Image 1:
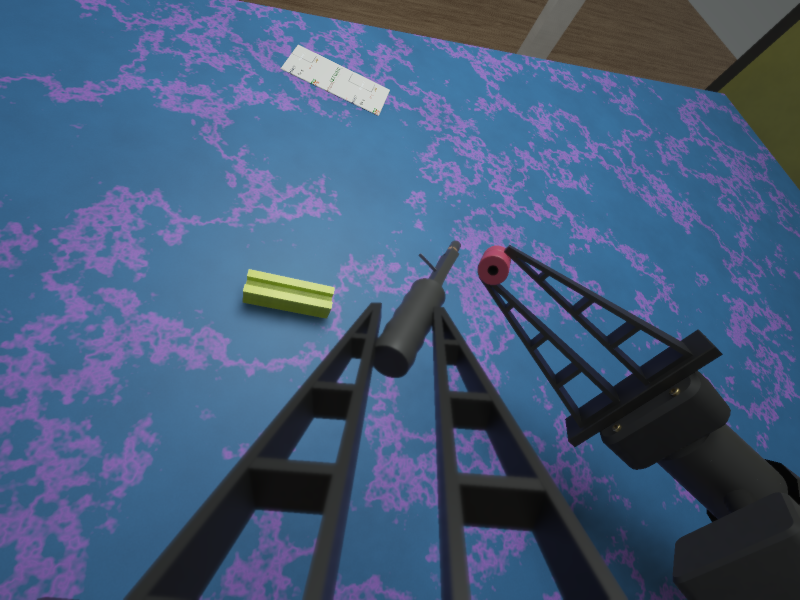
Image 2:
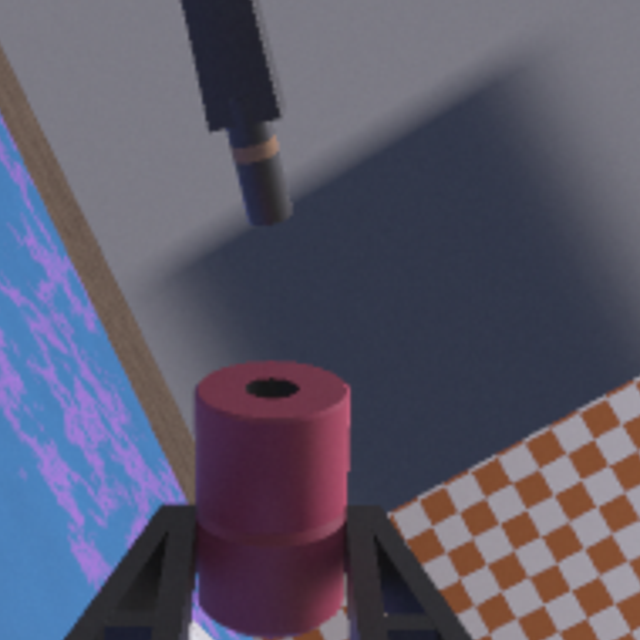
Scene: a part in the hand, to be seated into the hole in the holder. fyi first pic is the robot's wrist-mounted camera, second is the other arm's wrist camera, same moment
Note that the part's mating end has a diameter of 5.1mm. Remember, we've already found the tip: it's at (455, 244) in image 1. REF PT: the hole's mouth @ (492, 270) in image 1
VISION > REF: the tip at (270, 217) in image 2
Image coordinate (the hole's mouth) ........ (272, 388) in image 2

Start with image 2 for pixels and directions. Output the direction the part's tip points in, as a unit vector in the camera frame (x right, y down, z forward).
[0.23, 0.83, 0.50]

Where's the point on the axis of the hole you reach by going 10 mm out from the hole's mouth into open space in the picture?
(273, 293)

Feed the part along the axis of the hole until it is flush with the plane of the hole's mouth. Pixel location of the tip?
(269, 313)

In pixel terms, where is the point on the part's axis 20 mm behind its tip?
(229, 40)

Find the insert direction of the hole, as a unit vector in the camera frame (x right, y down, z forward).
[0.00, 0.90, 0.44]

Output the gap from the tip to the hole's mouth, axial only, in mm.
11.3 mm

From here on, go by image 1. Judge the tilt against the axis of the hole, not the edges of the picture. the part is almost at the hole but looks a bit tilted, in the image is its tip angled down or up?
its tip is angled up.

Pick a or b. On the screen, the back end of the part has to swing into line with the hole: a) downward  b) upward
b

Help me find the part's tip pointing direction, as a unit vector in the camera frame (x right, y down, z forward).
[0.35, -0.53, 0.78]

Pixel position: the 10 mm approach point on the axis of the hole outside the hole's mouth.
(491, 275)

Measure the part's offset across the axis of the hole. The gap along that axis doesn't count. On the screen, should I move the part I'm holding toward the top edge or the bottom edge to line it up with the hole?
bottom

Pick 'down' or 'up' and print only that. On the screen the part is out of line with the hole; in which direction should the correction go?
down

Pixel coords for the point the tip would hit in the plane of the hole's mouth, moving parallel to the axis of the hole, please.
(459, 240)
